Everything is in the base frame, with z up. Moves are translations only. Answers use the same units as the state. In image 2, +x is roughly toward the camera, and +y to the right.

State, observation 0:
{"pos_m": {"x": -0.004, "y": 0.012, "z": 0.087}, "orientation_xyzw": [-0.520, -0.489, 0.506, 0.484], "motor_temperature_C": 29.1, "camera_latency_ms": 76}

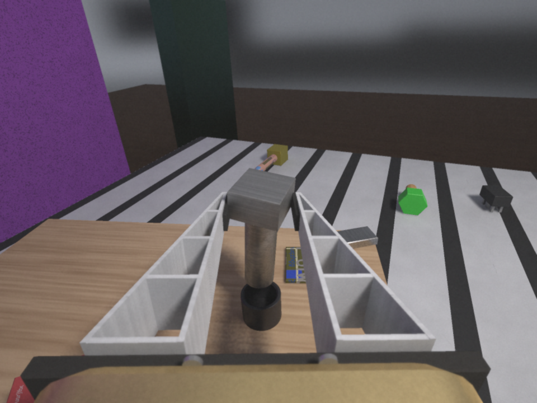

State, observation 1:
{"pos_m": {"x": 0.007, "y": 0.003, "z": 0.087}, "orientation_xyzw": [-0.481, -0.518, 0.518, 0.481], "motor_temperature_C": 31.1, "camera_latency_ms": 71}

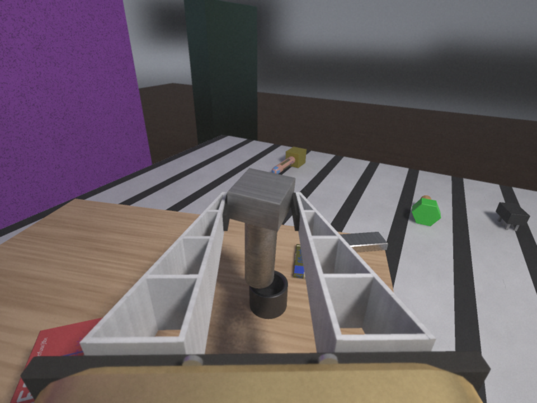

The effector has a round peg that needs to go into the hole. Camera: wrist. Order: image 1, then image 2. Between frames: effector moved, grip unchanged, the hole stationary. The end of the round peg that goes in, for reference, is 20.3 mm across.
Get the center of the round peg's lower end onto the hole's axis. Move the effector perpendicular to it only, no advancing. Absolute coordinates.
{"x": 0.007, "y": 0.010, "z": 0.087}
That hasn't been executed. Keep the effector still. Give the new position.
{"x": 0.007, "y": 0.003, "z": 0.087}
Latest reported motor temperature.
31.1 C
